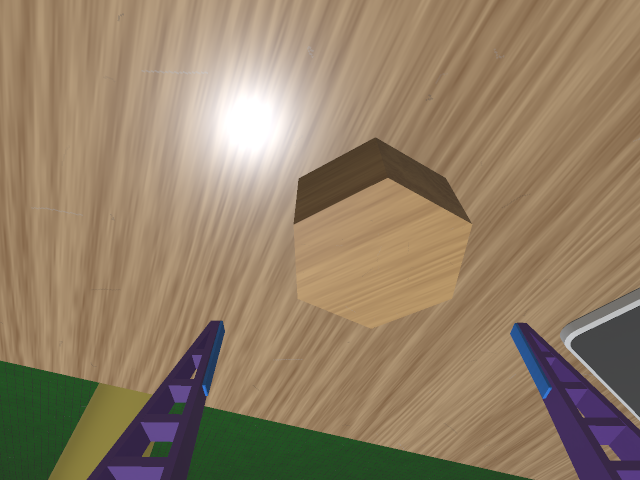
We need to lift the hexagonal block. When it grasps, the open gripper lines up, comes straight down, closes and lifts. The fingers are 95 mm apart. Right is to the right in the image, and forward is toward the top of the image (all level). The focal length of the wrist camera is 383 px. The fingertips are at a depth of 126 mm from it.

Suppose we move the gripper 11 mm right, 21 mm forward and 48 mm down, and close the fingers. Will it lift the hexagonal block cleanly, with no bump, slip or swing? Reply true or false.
true

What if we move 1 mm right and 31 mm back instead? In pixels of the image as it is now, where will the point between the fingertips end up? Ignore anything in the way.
(364, 383)

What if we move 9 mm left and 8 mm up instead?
(342, 346)

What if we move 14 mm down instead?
(364, 296)

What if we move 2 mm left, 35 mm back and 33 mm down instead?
(351, 322)

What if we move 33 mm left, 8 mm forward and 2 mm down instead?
(267, 304)

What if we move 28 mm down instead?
(360, 270)
